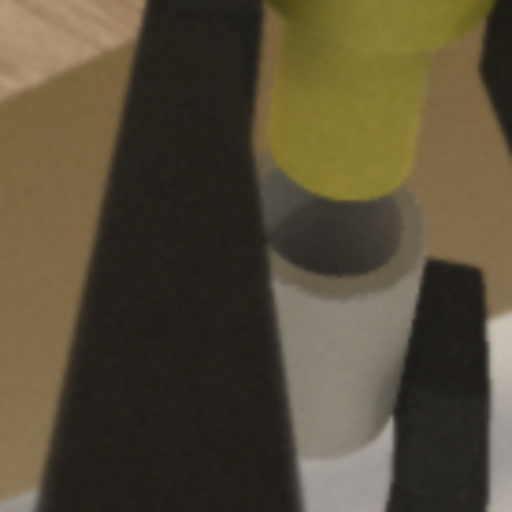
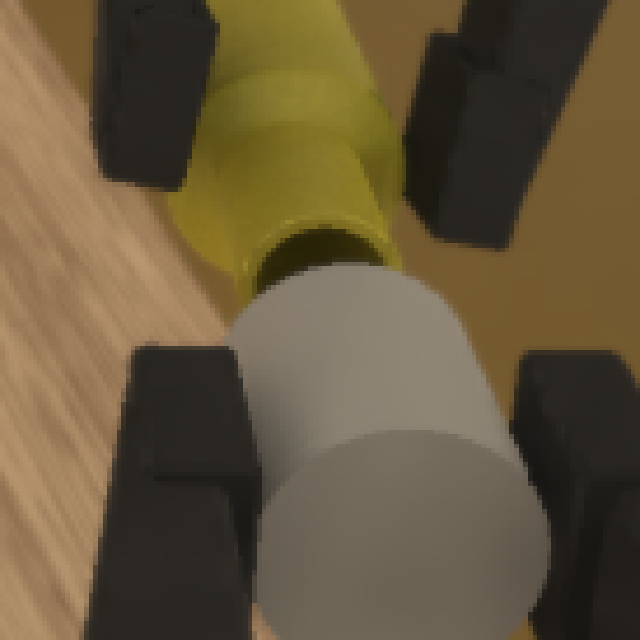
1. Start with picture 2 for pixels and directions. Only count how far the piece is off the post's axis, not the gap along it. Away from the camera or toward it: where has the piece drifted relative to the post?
Away from it
